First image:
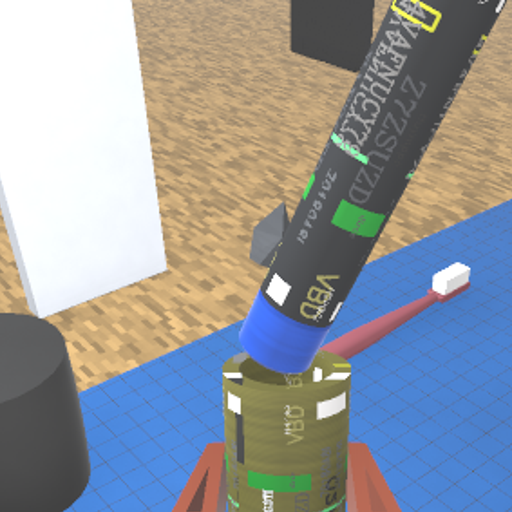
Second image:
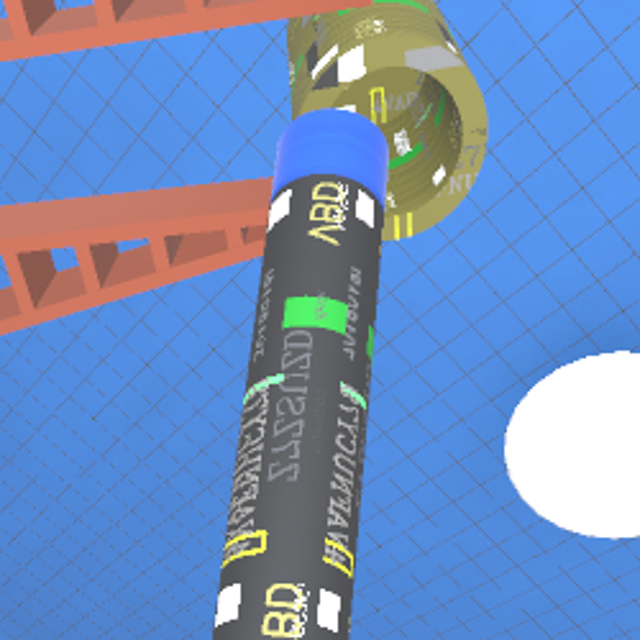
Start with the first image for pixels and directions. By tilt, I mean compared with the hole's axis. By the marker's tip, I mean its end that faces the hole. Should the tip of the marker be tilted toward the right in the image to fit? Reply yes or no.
yes

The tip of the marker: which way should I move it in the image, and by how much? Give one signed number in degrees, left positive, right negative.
-24°

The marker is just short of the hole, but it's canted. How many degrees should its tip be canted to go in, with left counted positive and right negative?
-24°

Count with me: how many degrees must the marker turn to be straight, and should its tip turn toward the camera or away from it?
11 degrees, toward the camera.

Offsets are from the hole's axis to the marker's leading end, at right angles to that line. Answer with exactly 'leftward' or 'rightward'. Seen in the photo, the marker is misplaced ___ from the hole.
leftward

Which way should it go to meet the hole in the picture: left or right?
Right

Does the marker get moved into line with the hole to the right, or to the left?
right

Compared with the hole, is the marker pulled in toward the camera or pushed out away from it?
Pulled in

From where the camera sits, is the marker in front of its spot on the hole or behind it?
in front
